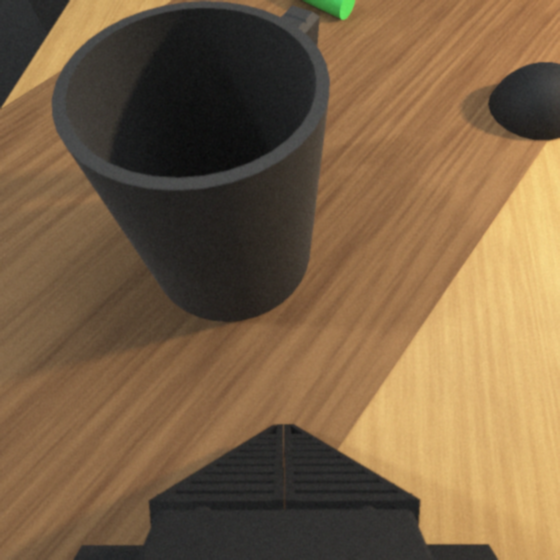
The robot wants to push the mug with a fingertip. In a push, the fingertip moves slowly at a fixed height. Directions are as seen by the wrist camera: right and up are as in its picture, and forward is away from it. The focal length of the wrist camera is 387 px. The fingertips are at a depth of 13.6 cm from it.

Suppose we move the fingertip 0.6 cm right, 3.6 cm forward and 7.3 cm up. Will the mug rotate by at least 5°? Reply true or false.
true

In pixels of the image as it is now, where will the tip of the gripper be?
(295, 243)

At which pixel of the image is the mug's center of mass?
(229, 186)
